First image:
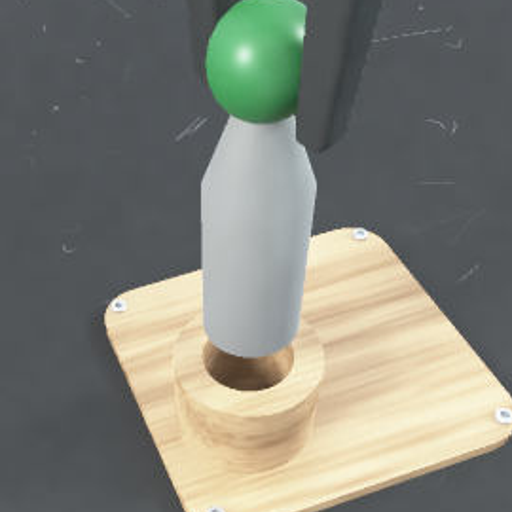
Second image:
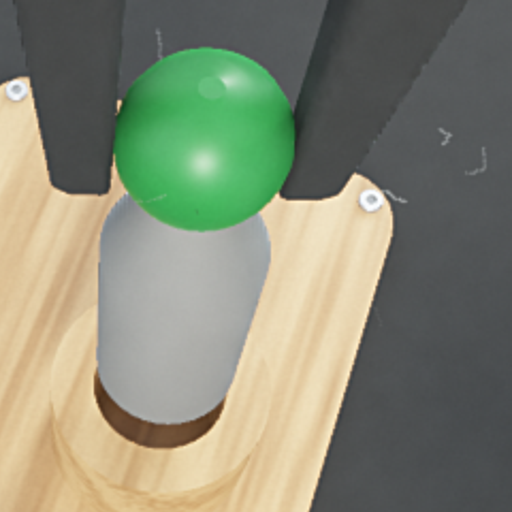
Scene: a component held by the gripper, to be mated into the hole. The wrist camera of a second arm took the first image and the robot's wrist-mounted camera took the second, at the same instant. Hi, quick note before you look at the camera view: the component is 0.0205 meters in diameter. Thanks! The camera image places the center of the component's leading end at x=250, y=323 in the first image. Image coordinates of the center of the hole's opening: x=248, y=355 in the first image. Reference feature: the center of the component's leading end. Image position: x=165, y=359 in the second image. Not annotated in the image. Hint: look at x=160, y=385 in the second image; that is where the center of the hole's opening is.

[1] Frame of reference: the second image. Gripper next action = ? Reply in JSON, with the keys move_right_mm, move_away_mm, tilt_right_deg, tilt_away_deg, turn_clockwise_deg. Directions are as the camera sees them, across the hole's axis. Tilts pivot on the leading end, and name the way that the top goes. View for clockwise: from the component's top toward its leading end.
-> {"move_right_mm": 0.0, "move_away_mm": -0.1, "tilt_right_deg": 1, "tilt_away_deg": 0, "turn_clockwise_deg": 0}
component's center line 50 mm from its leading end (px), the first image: x=262, y=110
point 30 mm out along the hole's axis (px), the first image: x=255, y=255
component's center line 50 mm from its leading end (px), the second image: x=195, y=183
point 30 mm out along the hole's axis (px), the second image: x=178, y=304
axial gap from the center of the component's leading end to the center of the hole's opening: 10.6 mm
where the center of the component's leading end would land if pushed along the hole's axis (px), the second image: x=160, y=385
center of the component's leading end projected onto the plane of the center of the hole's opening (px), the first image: x=248, y=355
